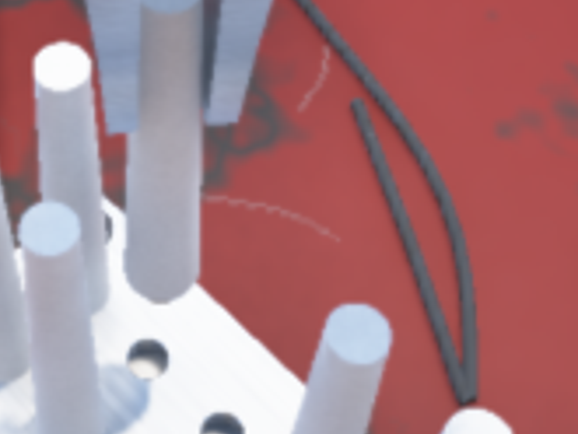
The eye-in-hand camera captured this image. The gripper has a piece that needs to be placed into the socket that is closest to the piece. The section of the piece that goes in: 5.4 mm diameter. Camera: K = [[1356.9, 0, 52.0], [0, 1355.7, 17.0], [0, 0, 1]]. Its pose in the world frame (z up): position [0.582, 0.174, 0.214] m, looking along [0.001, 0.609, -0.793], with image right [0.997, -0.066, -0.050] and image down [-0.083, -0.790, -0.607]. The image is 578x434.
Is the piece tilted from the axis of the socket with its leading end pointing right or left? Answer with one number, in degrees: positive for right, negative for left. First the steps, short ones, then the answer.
Leading end at (160, 287)
50 mm back along its center line: (166, 75)
If it were straight, that would be at (166, 75)
The difference has a component of 0.0 px right
At about 9.51 px/mm, that's 0.0 / 9.51 = 0.0 mm
Its rear end leans asin(0.0 / 50) = 0° that way
Answer: 0
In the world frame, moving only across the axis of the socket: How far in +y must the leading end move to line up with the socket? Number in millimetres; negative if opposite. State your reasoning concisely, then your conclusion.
Move right ≈ -1.5 mm, along [0.99, -0.13, 0.00]
Move away from the camera ≈ 0.1 mm, along [0.13, 0.99, 0.00]
y: -1.5 × -0.13 + 0.1 × 0.99 = 0.3 mm
Answer: 0.3
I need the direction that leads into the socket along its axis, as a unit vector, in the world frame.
[0.00, 0.00, -1.00]
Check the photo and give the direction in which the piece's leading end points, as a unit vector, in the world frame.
[0.00, 0.00, -1.00]
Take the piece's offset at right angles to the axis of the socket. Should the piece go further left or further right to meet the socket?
left
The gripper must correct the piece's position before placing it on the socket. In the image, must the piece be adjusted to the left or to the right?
To the left
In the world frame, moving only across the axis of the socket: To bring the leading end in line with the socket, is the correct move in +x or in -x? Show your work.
Move right ≈ -1.5 mm, along [0.99, -0.13, 0.00]
Move away from the camera ≈ 0.1 mm, along [0.13, 0.99, 0.00]
x: -1.5 × 0.99 + 0.1 × 0.13 = -1.5 mm
Answer: -x
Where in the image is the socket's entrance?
(148, 358)
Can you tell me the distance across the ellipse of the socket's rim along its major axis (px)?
42 px
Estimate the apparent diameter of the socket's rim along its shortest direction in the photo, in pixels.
39 px
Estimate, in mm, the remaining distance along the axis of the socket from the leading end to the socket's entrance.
23.7 mm
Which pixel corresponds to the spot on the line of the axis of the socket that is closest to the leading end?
(149, 286)
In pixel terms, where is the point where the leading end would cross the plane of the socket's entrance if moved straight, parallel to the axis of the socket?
(158, 359)
